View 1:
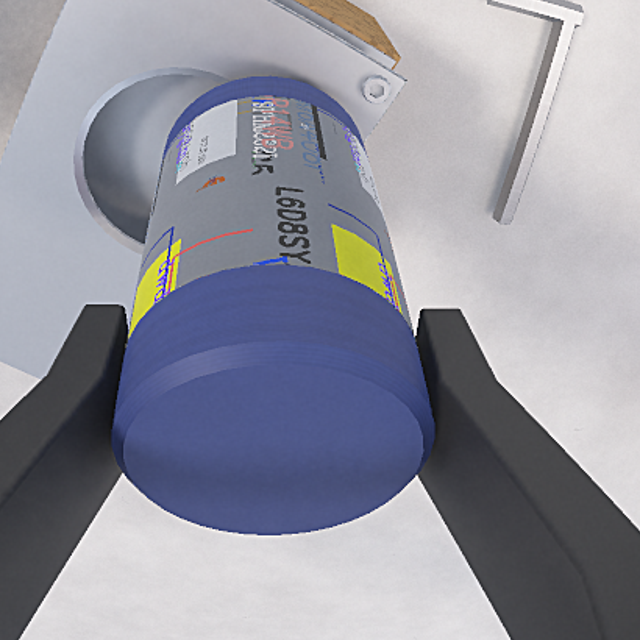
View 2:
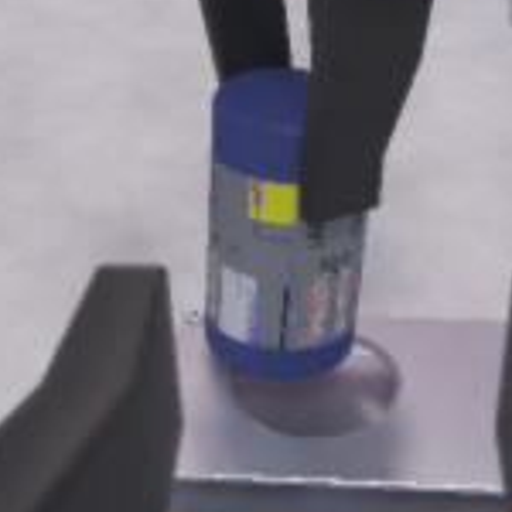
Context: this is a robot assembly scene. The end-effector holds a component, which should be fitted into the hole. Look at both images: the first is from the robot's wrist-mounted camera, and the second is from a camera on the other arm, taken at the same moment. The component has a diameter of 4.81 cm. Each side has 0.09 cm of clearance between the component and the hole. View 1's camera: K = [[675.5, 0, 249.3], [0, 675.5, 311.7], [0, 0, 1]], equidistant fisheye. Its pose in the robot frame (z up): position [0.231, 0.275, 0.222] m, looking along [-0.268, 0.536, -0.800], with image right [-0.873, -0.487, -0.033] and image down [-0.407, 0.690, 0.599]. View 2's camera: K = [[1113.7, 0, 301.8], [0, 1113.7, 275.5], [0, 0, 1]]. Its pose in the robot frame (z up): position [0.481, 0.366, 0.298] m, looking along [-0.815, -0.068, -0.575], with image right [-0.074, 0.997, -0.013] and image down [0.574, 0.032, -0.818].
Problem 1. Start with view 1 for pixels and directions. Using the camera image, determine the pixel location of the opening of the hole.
(179, 171)
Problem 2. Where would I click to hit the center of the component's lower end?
(264, 164)
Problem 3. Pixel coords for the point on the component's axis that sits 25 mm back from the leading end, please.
(266, 225)
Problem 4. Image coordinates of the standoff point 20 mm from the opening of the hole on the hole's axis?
(168, 210)
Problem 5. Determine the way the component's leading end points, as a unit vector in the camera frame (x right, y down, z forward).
[0.00, -0.68, 0.73]
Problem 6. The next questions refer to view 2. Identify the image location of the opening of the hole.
(316, 381)
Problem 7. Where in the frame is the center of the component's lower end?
(278, 339)
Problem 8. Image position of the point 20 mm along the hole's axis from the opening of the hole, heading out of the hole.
(315, 330)
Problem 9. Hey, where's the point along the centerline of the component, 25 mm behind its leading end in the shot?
(283, 273)
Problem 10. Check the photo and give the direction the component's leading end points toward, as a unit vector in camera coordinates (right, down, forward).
[-0.07, 0.86, 0.51]
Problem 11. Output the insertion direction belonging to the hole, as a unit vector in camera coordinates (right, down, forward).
[0.01, 0.82, 0.57]
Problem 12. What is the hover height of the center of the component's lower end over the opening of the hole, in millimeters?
2.7
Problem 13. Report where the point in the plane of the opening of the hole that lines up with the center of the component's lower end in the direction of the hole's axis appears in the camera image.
(279, 346)
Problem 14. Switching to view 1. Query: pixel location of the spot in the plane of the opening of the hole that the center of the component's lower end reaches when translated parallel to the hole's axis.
(264, 160)
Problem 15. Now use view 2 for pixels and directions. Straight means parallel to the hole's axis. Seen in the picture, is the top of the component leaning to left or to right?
right
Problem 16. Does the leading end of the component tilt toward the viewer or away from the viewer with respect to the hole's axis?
toward
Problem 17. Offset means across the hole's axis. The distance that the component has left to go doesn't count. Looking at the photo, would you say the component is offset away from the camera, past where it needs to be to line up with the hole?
Yes
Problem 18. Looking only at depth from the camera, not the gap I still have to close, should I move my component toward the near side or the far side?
Toward the near side.
